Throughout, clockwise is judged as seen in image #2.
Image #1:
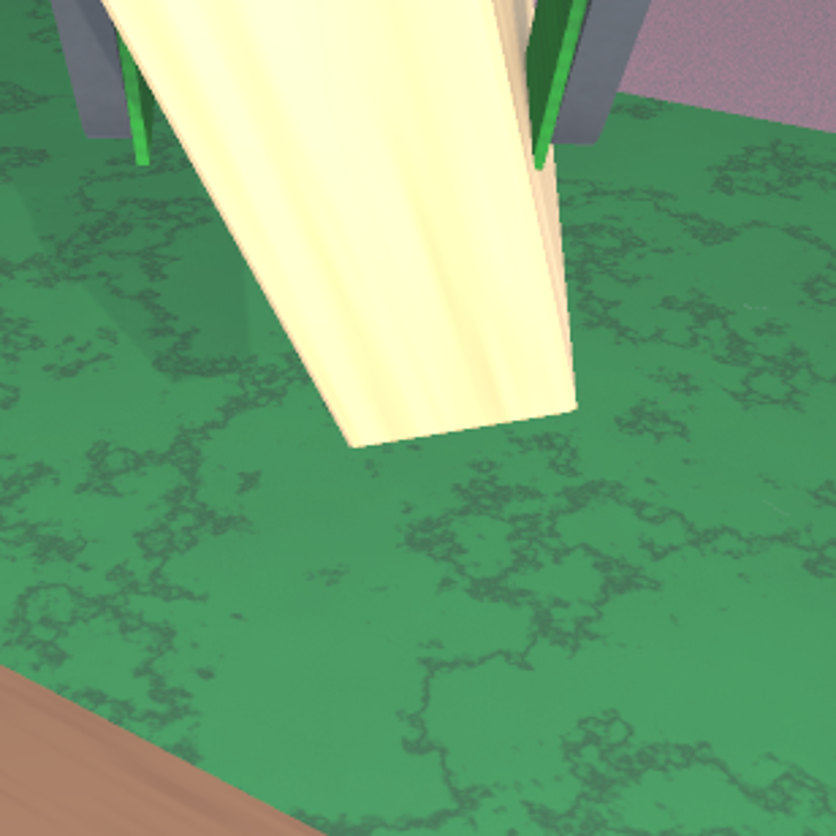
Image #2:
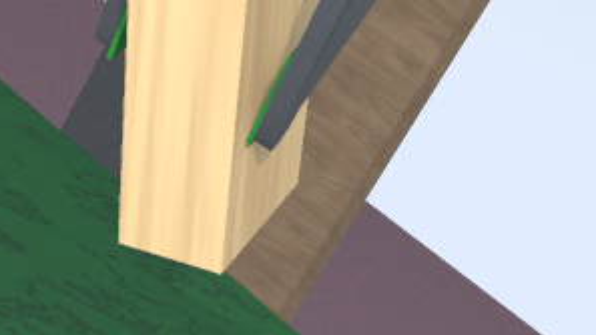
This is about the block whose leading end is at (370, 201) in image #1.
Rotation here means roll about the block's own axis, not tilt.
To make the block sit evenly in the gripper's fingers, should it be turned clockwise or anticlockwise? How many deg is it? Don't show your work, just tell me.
clockwise, 19 deg
